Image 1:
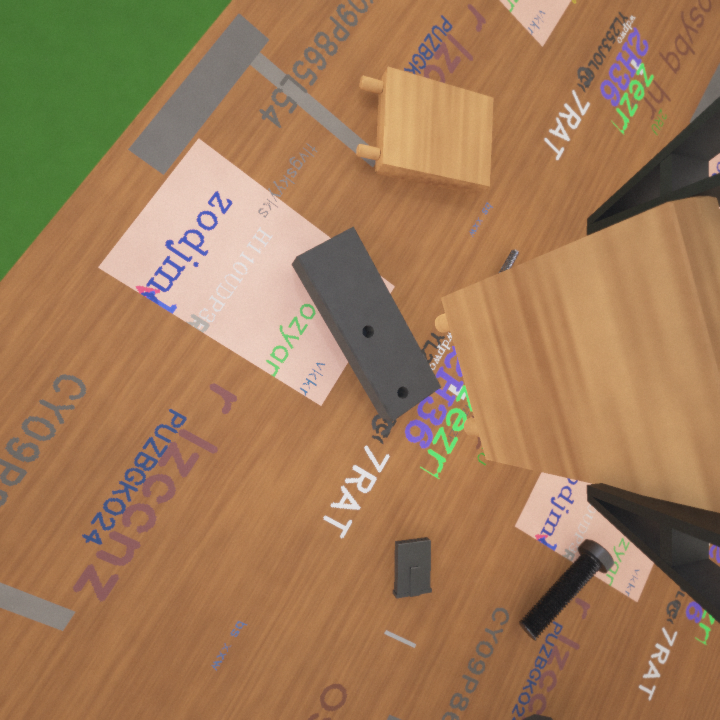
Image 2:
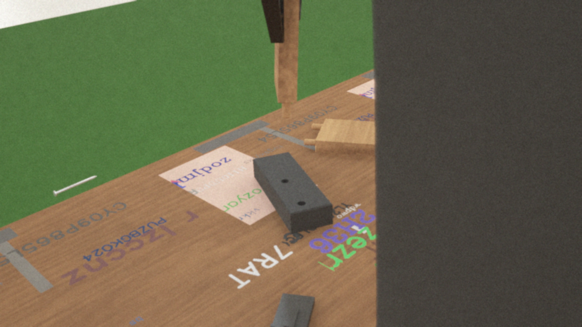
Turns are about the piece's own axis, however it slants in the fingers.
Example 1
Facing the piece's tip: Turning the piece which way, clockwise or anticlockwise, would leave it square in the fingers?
Anticlockwise
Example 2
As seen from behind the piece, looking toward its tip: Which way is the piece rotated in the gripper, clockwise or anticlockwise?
Anticlockwise
